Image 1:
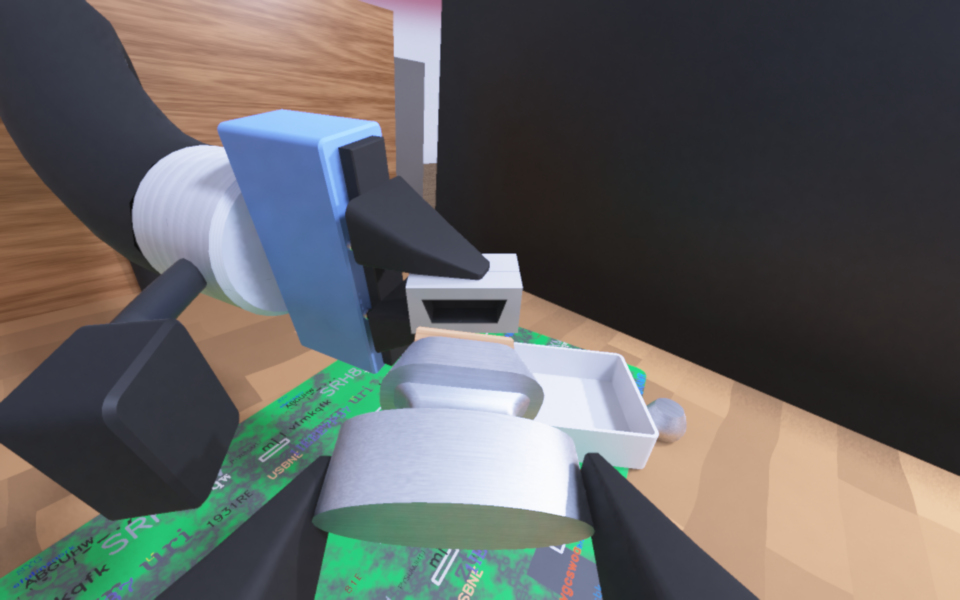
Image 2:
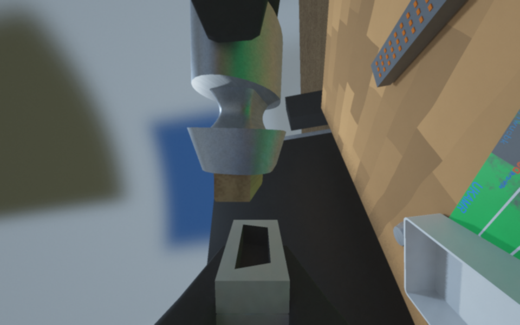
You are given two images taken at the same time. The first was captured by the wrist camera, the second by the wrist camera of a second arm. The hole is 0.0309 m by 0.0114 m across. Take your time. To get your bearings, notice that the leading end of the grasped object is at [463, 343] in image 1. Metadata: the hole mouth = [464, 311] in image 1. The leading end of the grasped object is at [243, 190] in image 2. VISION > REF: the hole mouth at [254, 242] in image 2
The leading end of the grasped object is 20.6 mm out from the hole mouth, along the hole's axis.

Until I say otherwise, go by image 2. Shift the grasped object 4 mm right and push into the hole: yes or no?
No. Roll the grasped object 10° counterclockwise, as seen from its rear end. Then make that move, and push it straight in.
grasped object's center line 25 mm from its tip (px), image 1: [461, 412]
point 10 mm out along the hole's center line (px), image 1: [464, 330]
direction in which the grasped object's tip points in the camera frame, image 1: [-0.02, -0.63, 0.78]
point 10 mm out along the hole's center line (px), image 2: [254, 217]
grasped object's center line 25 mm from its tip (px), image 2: [244, 121]
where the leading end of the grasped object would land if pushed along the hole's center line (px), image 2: [243, 242]
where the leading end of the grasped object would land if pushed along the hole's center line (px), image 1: [464, 303]
